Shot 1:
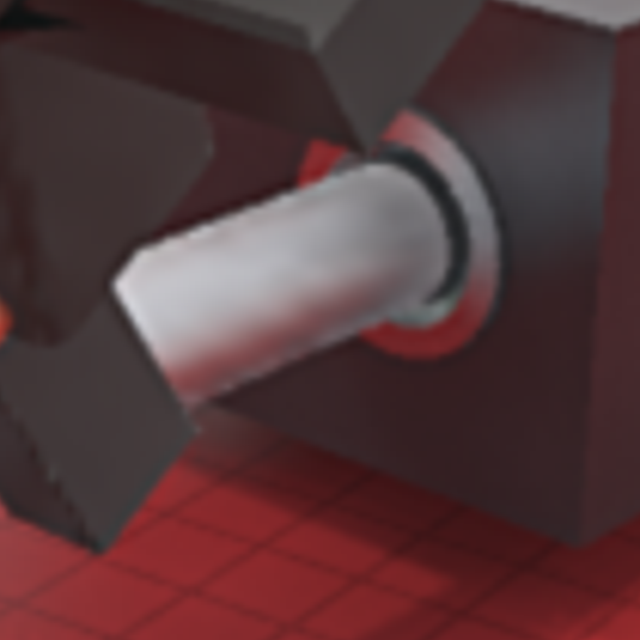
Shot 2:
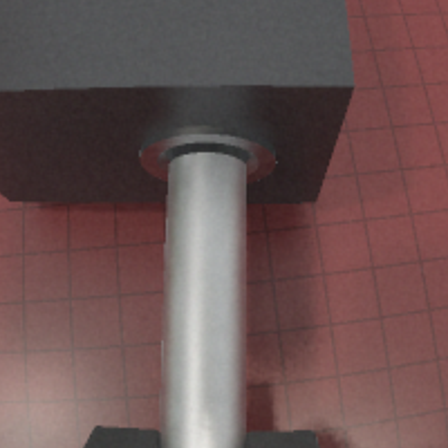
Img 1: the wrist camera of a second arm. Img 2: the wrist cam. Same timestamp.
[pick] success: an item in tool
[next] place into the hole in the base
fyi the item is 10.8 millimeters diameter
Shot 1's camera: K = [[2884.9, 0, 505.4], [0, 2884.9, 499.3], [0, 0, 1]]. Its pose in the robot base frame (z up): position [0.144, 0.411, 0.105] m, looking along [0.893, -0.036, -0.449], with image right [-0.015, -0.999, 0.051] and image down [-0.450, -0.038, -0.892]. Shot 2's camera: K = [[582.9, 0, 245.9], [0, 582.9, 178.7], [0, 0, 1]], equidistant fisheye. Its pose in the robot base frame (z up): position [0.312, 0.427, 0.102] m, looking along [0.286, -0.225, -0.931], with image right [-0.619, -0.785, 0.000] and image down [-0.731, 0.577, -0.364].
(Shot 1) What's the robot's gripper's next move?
It's lined up and straight, so slide it straight in.
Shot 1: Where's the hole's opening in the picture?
(395, 233)
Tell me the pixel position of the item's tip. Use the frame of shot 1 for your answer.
(389, 236)
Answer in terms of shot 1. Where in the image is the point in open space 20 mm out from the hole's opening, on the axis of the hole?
(208, 311)
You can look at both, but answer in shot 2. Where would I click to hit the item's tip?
(207, 168)
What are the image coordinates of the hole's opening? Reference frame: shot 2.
(207, 163)
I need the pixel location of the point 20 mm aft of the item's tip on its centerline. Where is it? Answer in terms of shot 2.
(204, 313)
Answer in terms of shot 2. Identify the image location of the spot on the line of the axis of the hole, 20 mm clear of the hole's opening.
(204, 308)
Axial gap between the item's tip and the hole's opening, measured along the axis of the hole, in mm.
0.7 mm
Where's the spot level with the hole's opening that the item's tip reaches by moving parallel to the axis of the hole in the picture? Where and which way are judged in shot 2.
(207, 163)
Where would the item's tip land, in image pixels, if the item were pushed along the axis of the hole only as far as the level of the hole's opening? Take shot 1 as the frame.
(395, 233)
